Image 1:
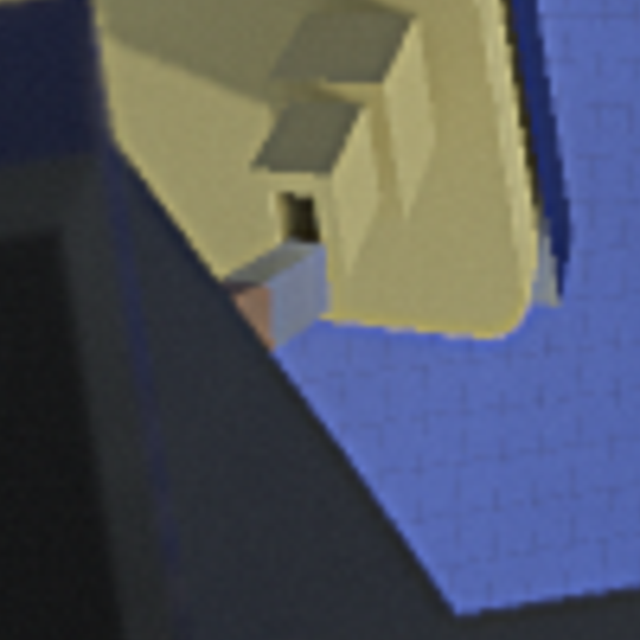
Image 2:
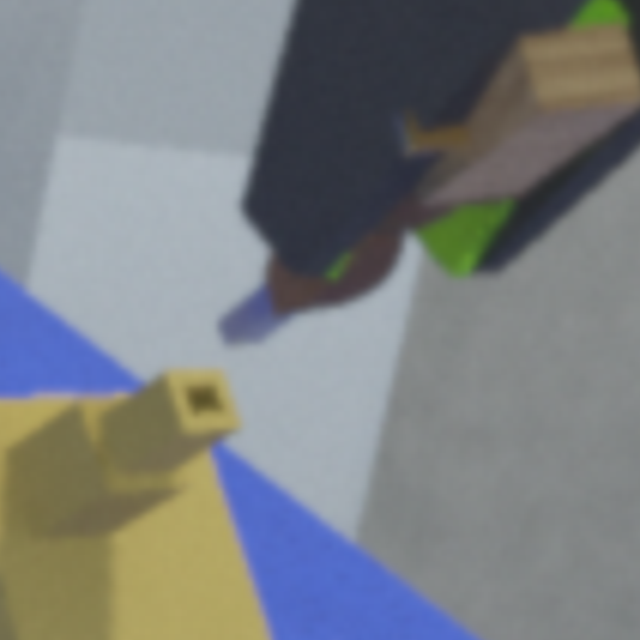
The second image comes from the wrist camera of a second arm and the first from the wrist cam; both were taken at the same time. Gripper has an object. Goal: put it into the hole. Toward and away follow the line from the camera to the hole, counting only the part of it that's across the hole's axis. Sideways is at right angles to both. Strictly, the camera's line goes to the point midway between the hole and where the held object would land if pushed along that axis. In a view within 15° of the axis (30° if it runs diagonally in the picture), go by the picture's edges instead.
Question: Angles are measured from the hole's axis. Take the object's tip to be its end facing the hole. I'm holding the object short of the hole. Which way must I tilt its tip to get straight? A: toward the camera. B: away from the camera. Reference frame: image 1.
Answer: A

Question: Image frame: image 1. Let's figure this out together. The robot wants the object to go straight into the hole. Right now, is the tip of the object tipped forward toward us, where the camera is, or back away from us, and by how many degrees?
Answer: Back away from us, 12.5 degrees.

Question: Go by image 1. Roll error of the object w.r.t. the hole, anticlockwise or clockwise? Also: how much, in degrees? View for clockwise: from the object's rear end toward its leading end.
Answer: Hard to tell from this view: probably between 21.0° clockwise and 11.0° anticlockwise. I'd look again from closer, or from another side.

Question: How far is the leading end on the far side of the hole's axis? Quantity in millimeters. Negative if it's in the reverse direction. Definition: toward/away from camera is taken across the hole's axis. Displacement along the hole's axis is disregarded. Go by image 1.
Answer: -3.2

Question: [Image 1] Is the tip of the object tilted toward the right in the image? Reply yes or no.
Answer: yes

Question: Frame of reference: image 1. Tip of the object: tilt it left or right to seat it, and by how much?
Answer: Left by 13.4°

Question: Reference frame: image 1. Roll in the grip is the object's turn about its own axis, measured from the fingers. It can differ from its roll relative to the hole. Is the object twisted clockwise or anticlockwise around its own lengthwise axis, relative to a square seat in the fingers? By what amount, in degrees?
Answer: Can't tell exactly from this view: somewhere between 14.0° clockwise and 18.0° anticlockwise. A closer look or another angle would help.

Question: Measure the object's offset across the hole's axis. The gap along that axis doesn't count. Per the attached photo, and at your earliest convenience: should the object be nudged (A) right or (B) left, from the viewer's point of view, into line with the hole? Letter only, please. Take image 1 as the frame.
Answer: B

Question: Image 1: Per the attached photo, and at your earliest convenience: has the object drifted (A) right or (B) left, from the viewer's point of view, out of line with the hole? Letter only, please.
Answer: A
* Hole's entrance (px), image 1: (296, 223)
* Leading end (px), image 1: (309, 274)
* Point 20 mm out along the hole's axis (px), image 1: (223, 371)
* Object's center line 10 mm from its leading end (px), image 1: (257, 307)
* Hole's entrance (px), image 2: (204, 399)
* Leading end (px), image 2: (237, 332)
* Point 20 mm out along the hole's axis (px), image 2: (321, 323)
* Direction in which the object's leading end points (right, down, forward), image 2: [-0.32, 0.36, 0.88]
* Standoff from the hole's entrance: 9.3 mm
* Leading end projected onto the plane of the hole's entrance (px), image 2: (185, 367)
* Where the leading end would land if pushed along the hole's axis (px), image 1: (338, 211)

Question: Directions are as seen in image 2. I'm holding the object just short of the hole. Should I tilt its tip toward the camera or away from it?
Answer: Toward the camera.

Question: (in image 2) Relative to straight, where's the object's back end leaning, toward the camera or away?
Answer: It's leaning toward the camera.
